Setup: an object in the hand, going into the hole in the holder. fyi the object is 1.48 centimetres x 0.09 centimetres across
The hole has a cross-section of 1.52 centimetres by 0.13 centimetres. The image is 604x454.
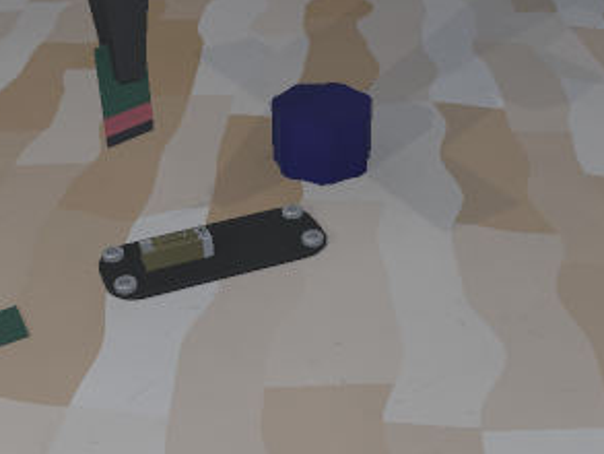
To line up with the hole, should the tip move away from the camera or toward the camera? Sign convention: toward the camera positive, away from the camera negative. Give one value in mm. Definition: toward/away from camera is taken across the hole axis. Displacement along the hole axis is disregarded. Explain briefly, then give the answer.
Tip at [130, 138], hole at [175, 238]
Gap along the axis ≈ 28.2 mm
Pushed straight in, it lands at [141, 220]
Its miss has a component of 22.3 px away from the camera
Scale that way ≈ 1.84 px/mm
Offset = 22.3 / 1.84 = 12.1 mm
Answer: +12.1
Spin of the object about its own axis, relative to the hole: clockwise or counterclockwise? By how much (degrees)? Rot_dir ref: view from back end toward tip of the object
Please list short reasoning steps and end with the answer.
Across its tip, its midline runs from [107, 147] to [153, 128]
Matched to the hole, that would run from [105, 144] to [155, 132]
So it's rolled about 14° counterclockwise
Answer: Counterclockwise, 14 deg
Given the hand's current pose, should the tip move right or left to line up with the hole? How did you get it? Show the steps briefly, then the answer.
Tip at [130, 138], hole at [175, 238]
Gap along the axis ≈ 28.2 mm
Pushed straight in, it lands at [141, 220]
Its miss has a component of 31.7 px left
Scale that way ≈ 3.35 px/mm
Offset = 31.7 / 3.35 = 9.5 mm
Answer: Right
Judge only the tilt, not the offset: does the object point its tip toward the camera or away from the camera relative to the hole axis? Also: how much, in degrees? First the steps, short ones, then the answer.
If it were straight, the object would be seen about 63° from end-on
It's seen about 53° from end-on
Its back end leans 63 - 53 = 10° toward the camera, so its tip points away from the camera
Answer: Away, 10 deg
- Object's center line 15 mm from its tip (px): [125, 95]
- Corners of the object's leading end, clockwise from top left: [107, 146], [152, 128], [154, 129], [108, 148]
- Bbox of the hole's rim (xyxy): [149, 231, 200, 246]
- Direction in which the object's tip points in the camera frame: [-0.01, 0.68, 0.74]
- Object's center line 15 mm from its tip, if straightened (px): [125, 90]
